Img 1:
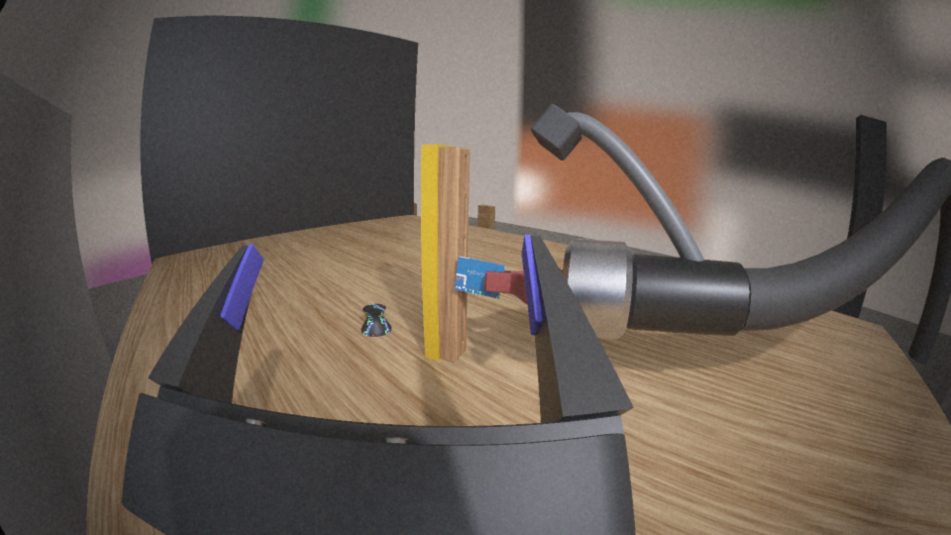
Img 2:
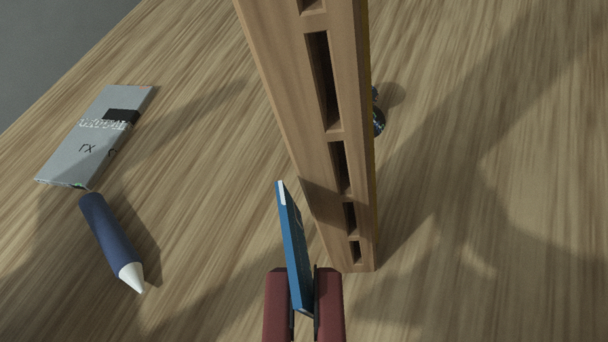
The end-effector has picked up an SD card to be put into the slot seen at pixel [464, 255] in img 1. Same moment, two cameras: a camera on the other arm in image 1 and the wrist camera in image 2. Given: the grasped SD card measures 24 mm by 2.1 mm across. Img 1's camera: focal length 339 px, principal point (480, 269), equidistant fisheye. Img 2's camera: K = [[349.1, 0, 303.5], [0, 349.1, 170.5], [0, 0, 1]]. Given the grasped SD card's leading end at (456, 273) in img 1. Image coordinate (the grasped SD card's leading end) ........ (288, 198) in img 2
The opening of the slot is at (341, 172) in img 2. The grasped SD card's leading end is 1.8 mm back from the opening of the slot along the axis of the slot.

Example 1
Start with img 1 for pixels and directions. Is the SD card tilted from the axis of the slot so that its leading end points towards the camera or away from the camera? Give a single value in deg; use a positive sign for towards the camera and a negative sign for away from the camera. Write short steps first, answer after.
Leading end at (456, 273)
10 mm back along its center line: (470, 275)
If it were straight, that would be at (470, 275)
The difference has a component of 1.1 px away from the camera
At about 0.54 px/mm, that's 1.1 / 0.54 = 2.0 mm
Its back end leans asin(2.0 / 10) = 12° that way, so its leading end points towards the camera
Answer: +12
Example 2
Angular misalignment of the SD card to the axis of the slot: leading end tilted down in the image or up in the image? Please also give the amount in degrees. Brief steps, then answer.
Leading end at (456, 273)
10 mm back along its center line: (470, 275)
If it were straight, that would be at (470, 275)
The difference has a component of 0.9 px down in the image
At about 1.47 px/mm, that's 0.9 / 1.47 = 0.6 mm
Its back end leans asin(0.6 / 10) = 3° that way, so its leading end points up in the image
Answer: up, 3°
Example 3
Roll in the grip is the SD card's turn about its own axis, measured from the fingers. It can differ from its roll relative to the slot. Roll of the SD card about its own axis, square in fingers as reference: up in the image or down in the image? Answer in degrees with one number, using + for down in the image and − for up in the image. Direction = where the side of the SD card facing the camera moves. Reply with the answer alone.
+12
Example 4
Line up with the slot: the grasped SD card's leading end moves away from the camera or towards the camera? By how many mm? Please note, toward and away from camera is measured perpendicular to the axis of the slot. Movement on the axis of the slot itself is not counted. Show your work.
Img 1: leading end at (456, 273), slot at (464, 255)
Img 2: leading end at (288, 198), slot at (341, 172)
Let g be the gap along the axis, d the offset away from img 1's camera, and s the offset downward in img 1
s ≈ 12.9 mm
In img 1 it looks -3.7 mm out along the axis: 0.92 g + 0.39 d - 0.01 s = -3.7
In img 2 it looks -15.7 mm across the axis (right is positive): 0.97 d - 0.23 s = -15.7
Solving: g = 1.7 mm, d = -13.1 mm
Answer: away, 13.1 mm
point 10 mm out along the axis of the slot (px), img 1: (477, 257)
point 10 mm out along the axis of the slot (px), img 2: (343, 205)
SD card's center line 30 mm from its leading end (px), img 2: (306, 305)
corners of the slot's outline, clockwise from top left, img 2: (329, 143), (343, 141), (352, 195), (340, 196)
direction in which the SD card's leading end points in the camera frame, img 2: [-0.17, -0.86, 0.49]
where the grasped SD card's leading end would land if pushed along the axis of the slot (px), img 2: (289, 193)
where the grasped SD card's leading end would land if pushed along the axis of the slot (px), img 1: (454, 272)
